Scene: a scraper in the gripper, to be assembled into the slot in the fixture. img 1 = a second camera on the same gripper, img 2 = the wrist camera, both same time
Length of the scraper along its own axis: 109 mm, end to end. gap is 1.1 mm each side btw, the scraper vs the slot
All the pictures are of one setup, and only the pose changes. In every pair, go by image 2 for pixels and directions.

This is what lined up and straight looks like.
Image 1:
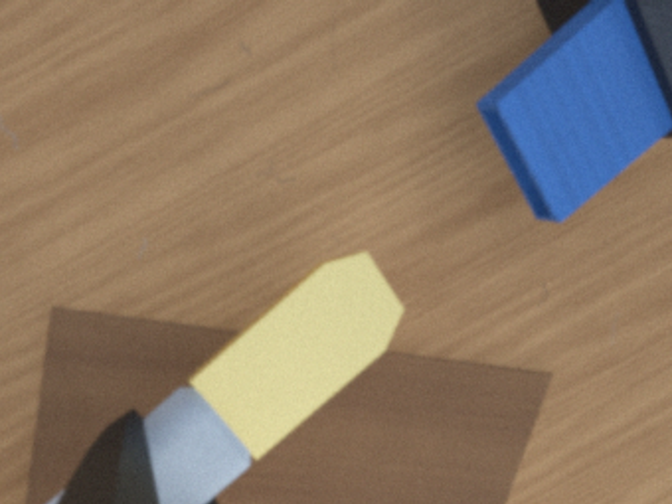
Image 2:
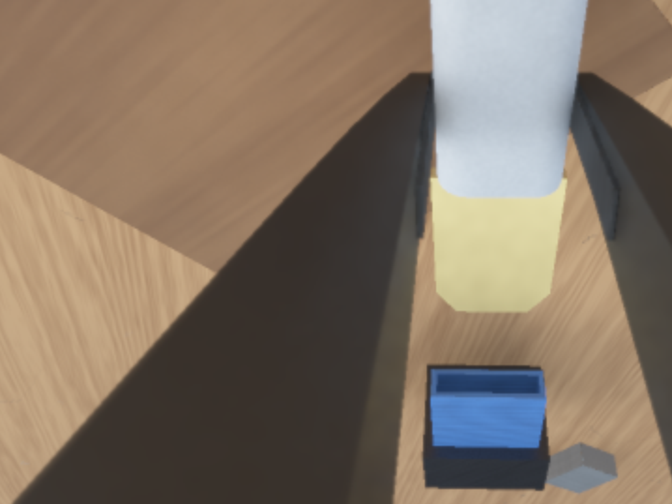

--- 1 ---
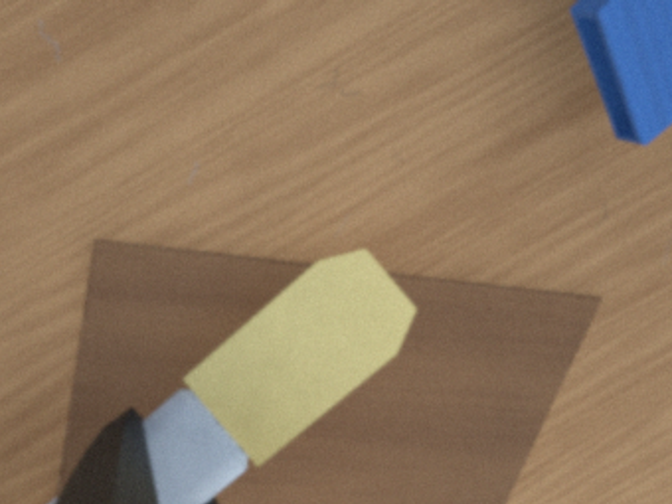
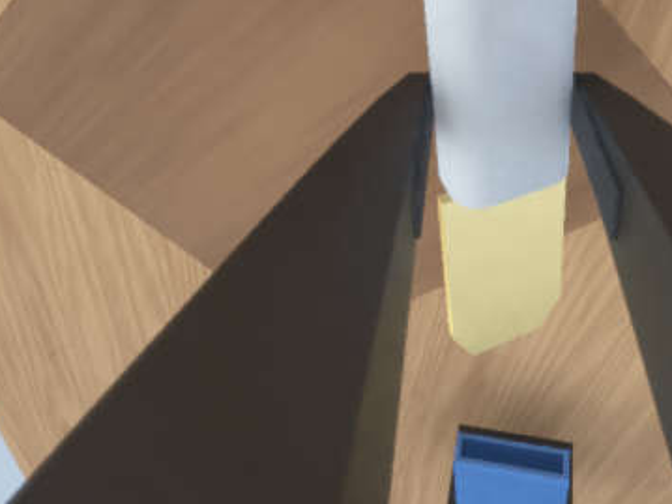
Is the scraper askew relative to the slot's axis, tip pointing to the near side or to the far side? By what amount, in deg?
Near side, 3°
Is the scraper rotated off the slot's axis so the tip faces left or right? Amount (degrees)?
Right, 2°
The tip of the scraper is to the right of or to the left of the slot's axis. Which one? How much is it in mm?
Left, 2 mm
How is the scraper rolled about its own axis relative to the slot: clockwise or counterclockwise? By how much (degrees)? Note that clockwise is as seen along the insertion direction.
Counterclockwise, 32°
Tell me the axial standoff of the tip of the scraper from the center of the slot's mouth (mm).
50 mm

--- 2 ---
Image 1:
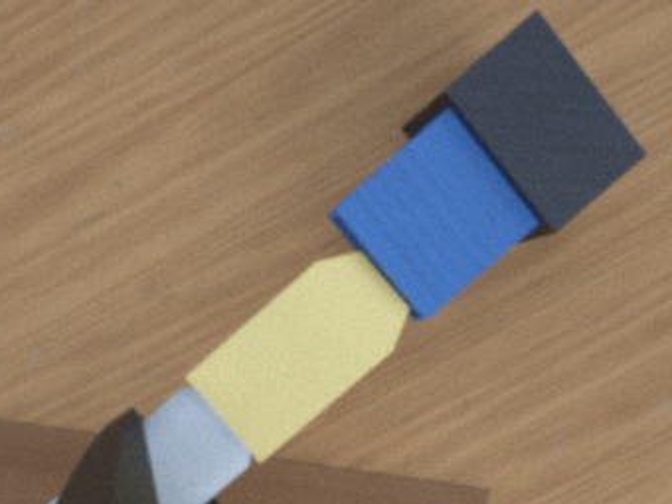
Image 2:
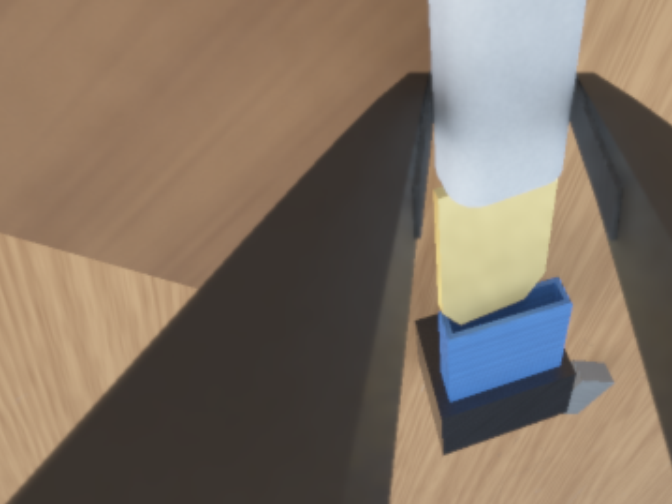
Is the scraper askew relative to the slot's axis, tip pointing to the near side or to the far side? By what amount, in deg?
Near side, 1°
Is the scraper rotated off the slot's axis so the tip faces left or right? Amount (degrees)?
0°
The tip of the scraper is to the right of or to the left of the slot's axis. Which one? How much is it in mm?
Left, 3 mm
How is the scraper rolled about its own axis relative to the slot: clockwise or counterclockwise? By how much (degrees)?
Counterclockwise, 6°
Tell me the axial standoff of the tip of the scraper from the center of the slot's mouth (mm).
0 mm
